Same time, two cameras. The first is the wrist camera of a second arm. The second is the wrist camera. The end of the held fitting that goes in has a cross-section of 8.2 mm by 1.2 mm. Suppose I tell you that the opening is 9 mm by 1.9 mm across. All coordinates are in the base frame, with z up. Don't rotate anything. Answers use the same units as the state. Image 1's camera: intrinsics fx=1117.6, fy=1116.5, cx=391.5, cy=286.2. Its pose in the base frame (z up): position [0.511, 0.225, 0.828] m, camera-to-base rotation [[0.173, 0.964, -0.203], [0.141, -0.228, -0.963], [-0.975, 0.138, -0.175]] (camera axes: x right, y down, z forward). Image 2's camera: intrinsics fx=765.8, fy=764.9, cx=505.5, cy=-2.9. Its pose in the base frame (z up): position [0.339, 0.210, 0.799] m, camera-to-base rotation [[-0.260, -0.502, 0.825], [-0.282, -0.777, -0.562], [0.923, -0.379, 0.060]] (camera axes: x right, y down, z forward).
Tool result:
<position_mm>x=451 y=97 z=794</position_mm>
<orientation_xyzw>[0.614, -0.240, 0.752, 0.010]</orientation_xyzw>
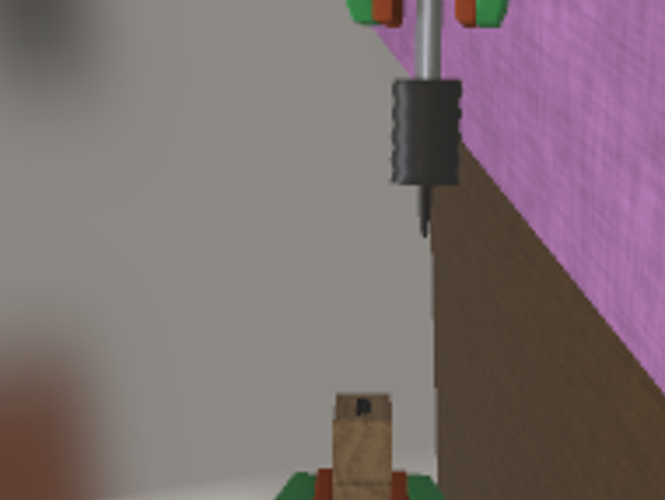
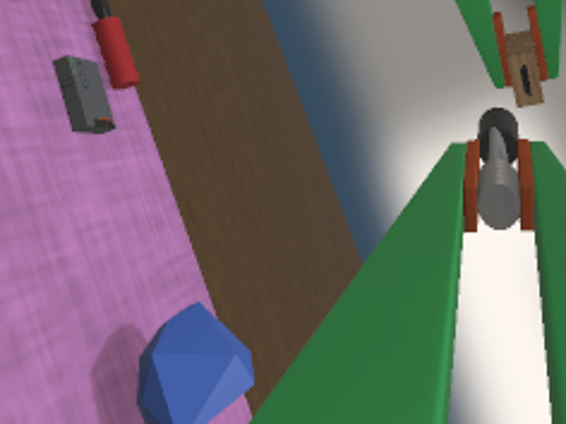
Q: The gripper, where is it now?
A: x=451 y=97 z=794
